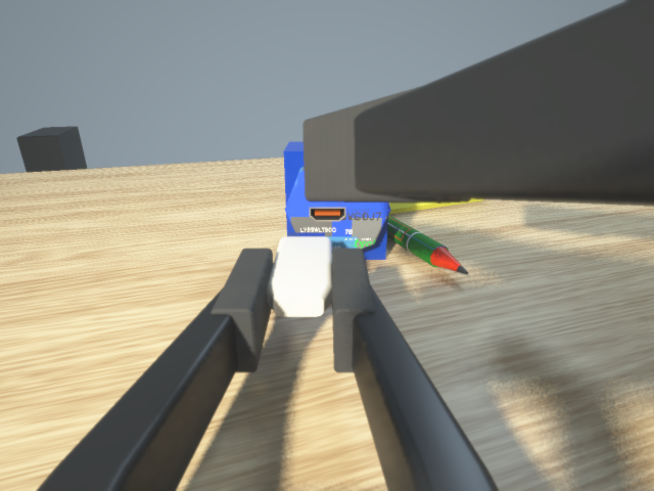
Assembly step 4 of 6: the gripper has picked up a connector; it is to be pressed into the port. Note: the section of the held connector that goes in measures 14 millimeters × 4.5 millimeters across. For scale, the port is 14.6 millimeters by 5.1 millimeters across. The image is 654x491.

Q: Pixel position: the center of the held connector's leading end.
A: (306, 237)
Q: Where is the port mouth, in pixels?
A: (327, 214)
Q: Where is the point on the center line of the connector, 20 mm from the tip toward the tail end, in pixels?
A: (304, 260)
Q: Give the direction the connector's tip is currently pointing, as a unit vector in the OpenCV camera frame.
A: [0.00, -0.40, 0.92]
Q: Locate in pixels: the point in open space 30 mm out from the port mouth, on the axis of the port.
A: (327, 240)
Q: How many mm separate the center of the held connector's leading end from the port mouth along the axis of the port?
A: 21 mm
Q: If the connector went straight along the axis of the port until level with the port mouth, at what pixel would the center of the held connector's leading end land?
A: (308, 220)
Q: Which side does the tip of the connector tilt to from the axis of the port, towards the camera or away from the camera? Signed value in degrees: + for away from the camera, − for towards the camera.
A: -1
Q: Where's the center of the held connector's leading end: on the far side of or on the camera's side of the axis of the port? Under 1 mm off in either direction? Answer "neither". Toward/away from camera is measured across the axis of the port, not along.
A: Far side
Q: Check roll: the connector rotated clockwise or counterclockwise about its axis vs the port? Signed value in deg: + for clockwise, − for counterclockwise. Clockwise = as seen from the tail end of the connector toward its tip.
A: 0
